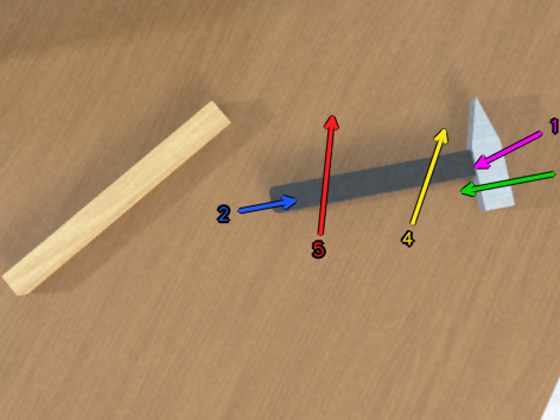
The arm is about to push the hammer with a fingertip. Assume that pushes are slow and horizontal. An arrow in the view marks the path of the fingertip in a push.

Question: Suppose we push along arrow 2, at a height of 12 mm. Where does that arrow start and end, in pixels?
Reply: From [240, 210] to [293, 200]

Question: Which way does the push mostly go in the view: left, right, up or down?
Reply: right

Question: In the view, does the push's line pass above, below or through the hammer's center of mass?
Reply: Through it

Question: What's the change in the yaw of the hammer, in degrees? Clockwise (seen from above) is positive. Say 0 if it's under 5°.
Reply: 0
